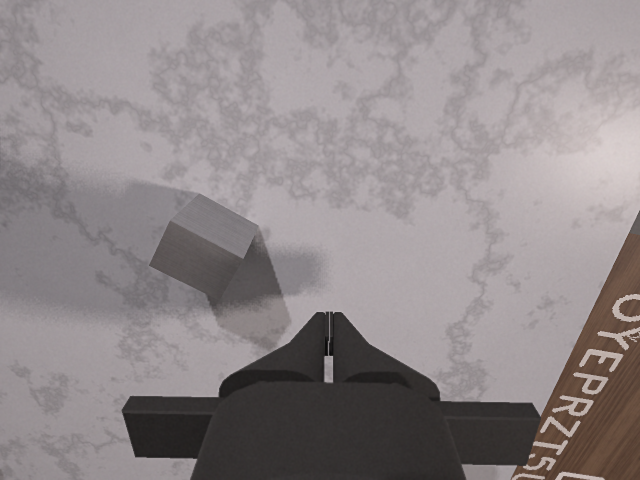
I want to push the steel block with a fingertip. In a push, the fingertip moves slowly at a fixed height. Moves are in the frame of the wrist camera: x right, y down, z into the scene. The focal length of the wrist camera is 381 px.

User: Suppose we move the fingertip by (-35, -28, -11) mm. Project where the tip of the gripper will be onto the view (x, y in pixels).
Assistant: (235, 251)

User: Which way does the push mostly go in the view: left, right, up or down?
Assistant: left

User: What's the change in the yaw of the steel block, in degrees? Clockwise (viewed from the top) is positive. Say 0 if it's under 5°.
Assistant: -23

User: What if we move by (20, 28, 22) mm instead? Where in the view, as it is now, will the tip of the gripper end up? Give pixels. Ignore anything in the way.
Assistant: (371, 370)

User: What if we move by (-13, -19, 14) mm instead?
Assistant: (297, 270)
